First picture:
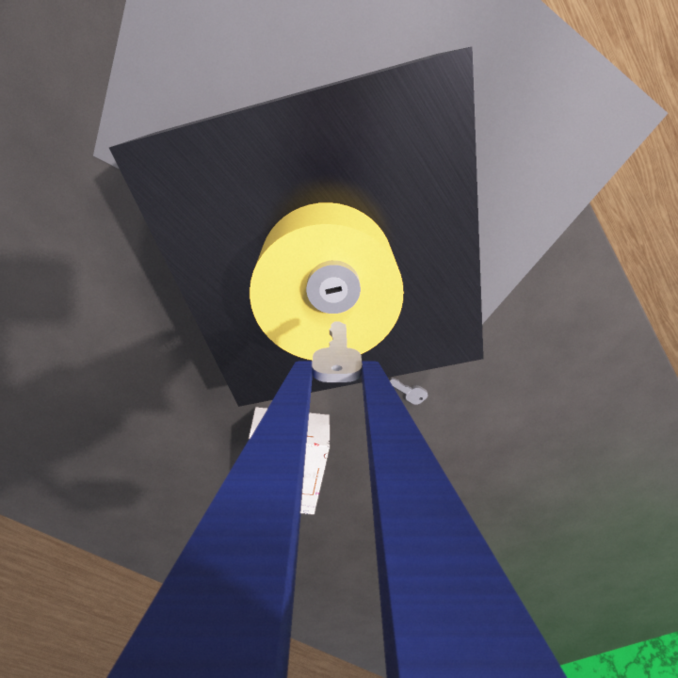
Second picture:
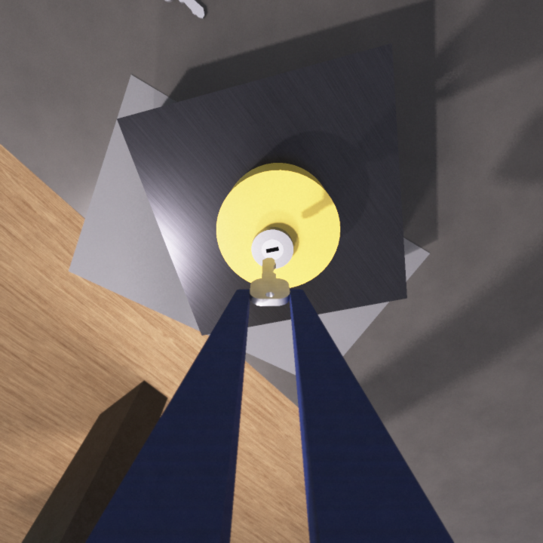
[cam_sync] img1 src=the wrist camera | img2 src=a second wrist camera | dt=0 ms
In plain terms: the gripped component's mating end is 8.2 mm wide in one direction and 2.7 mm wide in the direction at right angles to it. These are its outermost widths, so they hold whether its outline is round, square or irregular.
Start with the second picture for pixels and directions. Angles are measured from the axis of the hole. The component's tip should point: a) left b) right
b
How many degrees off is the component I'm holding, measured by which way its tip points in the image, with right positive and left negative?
-2°
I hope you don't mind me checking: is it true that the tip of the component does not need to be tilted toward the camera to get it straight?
Yes
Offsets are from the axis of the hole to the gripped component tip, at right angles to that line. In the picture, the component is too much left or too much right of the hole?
Too much left
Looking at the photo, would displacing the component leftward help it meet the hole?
No
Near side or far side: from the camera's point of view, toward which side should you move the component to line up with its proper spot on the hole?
Far side
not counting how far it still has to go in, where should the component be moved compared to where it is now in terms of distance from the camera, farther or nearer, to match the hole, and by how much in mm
farther, 4.2 mm
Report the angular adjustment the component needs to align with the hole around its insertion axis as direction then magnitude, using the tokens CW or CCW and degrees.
CCW 13
